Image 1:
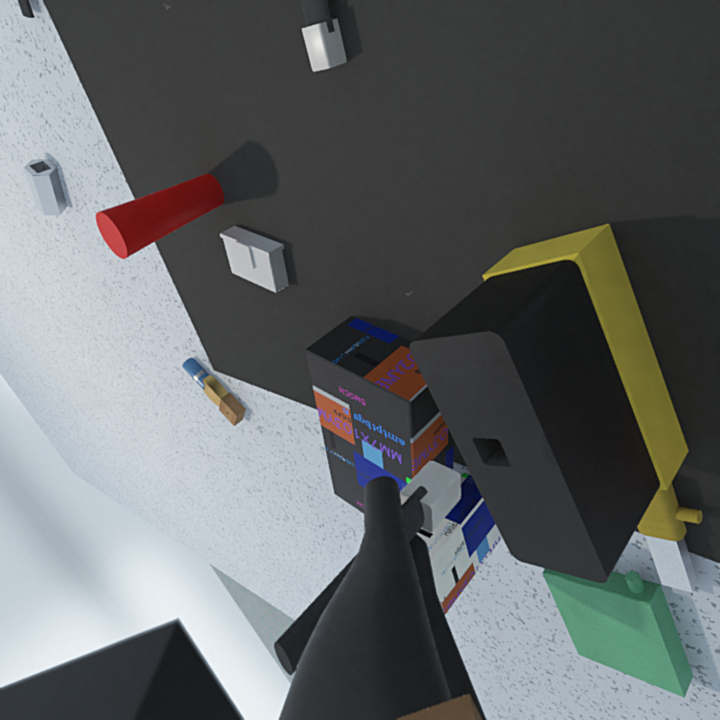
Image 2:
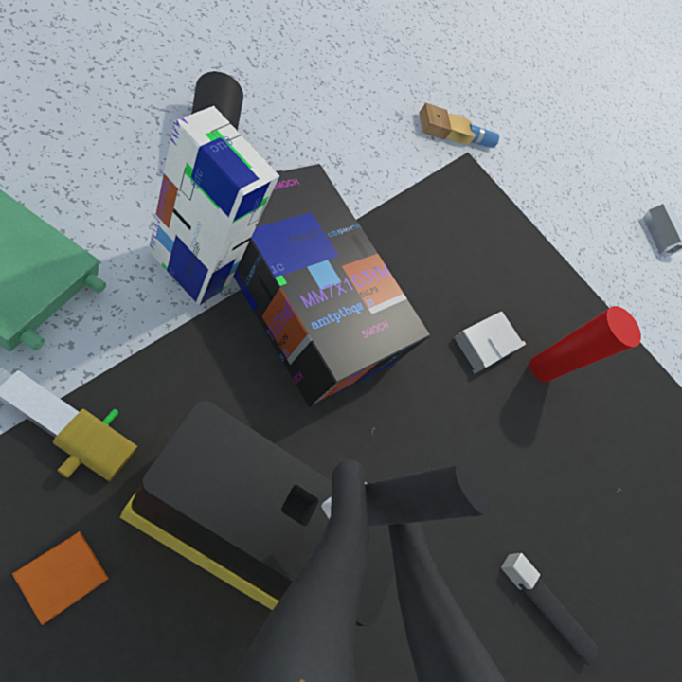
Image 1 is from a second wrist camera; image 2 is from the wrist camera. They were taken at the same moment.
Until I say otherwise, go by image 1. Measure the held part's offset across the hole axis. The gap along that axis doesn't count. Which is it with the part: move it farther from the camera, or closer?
Move it farther from the camera, 4 mm.
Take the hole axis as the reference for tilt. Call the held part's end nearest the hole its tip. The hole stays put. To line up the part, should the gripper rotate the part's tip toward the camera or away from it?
Rotate the tip 5° toward the camera.
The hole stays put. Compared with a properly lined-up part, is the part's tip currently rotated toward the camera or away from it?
The tip is rotated 5° away from the camera.
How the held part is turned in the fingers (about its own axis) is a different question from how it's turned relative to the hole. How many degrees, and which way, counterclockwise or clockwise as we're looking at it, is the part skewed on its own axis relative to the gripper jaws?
25 degrees clockwise
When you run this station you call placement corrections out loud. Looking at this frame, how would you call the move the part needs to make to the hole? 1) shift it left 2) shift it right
2
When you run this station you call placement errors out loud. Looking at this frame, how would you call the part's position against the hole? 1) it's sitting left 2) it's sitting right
1
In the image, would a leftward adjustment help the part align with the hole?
No
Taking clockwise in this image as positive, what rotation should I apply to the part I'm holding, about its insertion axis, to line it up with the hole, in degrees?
-25°
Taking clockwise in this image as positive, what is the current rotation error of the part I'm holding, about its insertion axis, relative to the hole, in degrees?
+25°
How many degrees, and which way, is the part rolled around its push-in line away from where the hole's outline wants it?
25° clockwise.
